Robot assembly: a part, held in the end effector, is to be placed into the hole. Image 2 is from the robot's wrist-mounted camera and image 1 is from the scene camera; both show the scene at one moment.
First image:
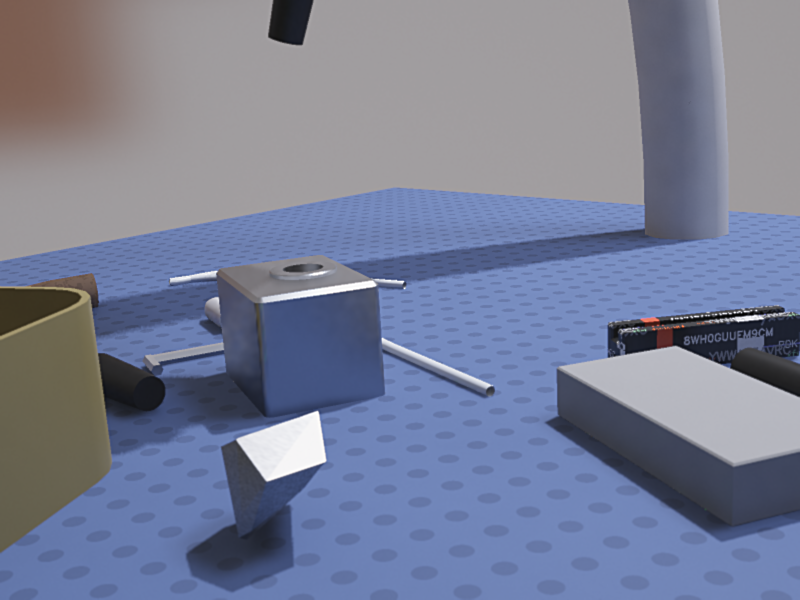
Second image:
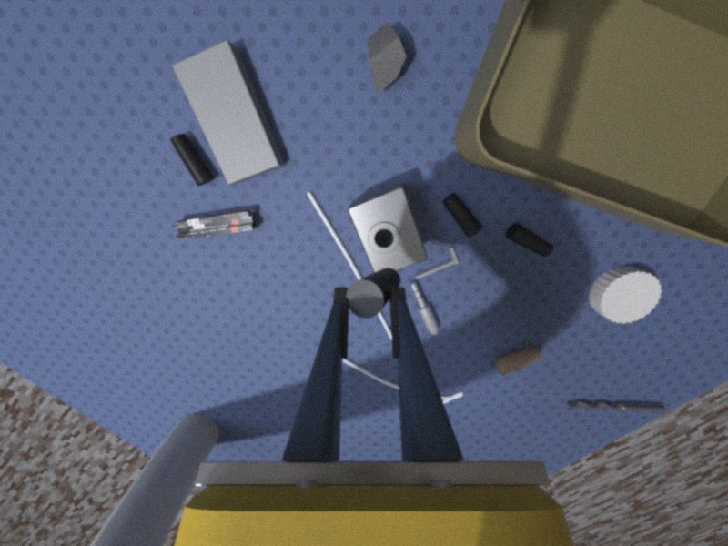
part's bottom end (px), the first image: [285, 40]
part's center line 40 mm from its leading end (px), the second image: [366, 298]
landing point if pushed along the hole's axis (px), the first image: [303, 266]
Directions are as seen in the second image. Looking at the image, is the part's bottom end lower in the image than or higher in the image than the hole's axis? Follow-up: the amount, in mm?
lower, 2.4 mm
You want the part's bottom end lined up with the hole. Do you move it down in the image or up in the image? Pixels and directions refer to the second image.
up
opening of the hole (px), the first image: [302, 268]
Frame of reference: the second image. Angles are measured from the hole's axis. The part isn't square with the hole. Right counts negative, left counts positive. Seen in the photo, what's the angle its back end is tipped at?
17°
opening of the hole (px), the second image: [384, 238]
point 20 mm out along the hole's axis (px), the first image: [298, 219]
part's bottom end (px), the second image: [388, 279]
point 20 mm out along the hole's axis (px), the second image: [384, 244]
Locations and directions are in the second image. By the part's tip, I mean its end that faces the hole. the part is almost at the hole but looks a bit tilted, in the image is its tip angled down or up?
its tip is angled down.
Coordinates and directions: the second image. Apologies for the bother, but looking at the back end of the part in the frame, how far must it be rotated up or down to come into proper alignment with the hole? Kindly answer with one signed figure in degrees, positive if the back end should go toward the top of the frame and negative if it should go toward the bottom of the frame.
-9°
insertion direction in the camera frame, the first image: [0.06, 0.97, 0.23]
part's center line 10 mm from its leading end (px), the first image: [290, 14]
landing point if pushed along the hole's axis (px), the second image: [383, 241]
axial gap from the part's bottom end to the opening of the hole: 89.4 mm
